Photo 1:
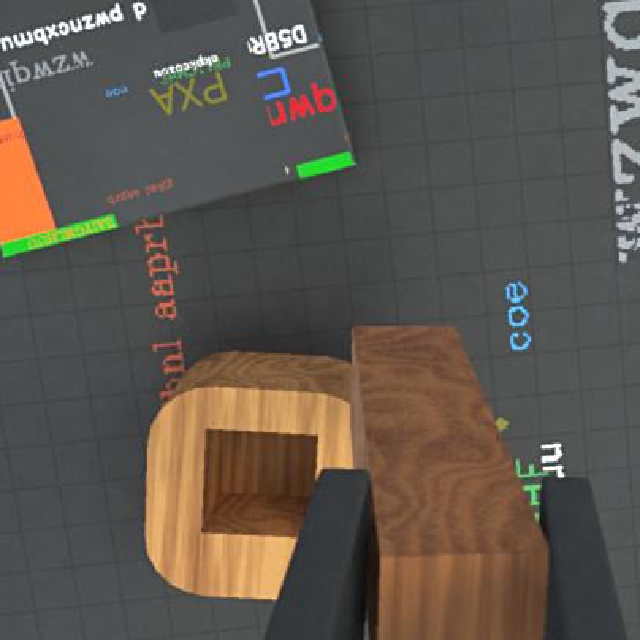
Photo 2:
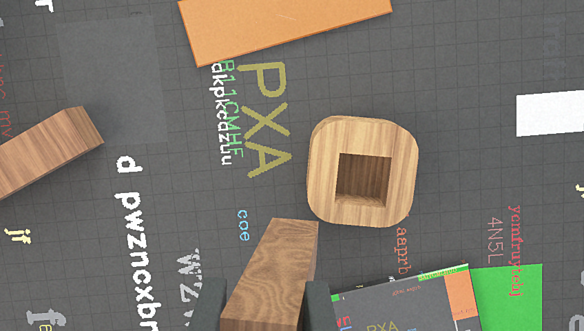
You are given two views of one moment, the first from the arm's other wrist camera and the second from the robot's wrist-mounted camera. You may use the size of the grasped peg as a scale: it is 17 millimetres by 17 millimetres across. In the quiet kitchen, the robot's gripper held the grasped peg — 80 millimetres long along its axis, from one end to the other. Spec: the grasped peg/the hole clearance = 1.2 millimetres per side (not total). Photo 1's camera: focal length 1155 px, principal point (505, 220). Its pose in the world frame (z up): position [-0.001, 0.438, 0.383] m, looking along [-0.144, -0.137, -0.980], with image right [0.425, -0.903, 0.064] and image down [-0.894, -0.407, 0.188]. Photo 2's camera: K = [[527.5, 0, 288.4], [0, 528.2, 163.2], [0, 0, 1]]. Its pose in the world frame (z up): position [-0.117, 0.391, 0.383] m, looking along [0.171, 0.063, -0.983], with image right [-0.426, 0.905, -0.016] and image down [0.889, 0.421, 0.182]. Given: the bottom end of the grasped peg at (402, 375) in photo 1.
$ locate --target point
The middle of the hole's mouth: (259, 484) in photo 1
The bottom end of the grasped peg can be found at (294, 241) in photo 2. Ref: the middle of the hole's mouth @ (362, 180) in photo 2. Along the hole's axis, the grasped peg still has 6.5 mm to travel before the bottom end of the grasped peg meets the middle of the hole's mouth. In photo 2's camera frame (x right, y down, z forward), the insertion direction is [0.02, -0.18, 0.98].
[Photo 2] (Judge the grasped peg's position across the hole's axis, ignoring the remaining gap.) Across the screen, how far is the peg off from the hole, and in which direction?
29 mm to the left
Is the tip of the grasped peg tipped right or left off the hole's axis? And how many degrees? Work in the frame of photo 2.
right, 5 degrees
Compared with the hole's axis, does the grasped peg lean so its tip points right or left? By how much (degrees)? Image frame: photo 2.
right, 5 degrees
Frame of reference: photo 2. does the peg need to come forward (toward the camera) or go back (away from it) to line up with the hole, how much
forward, 16 mm
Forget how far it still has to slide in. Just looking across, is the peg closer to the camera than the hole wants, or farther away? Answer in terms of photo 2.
farther away
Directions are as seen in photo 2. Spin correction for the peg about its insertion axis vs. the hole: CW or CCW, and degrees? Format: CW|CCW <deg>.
CW 2
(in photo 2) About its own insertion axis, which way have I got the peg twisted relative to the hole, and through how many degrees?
Counterclockwise, through 2 degrees.
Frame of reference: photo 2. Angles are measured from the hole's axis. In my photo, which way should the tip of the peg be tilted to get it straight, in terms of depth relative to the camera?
Toward the camera
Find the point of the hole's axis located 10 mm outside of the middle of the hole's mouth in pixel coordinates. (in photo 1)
(250, 509)
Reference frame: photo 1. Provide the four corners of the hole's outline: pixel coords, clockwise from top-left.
(205, 428), (318, 435), (312, 538), (201, 532)
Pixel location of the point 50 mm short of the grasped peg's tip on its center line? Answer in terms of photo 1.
(432, 504)
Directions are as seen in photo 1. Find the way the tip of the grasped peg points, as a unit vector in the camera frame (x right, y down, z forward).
[-0.16, -0.19, 0.97]
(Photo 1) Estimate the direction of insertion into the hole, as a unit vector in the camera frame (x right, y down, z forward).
[-0.06, -0.19, 0.98]
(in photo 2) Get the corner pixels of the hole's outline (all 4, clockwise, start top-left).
(339, 152), (391, 157), (385, 208), (334, 203)
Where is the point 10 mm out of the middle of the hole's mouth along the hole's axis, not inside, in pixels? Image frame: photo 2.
(366, 186)
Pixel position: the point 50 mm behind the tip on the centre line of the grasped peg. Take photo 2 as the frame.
(275, 299)
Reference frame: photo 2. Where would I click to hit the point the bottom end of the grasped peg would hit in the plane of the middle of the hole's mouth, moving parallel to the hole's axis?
(294, 236)
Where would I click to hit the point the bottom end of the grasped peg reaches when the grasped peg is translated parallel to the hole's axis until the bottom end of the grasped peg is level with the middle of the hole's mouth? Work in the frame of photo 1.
(403, 363)
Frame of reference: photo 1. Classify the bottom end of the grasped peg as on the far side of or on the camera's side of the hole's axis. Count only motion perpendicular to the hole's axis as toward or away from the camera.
camera's side
